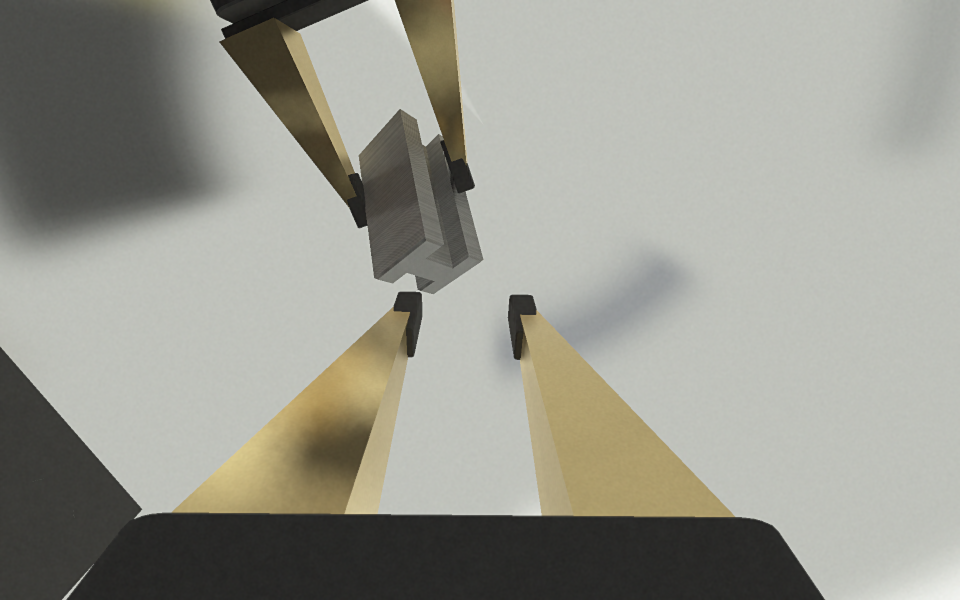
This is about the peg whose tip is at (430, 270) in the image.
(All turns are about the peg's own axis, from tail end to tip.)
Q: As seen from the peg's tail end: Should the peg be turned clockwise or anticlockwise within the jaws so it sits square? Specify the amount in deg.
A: 29 degrees anticlockwise
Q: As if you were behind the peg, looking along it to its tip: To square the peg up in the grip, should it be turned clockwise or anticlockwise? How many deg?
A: 29 degrees anticlockwise
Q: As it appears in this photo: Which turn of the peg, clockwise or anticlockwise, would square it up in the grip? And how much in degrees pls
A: 29 degrees clockwise
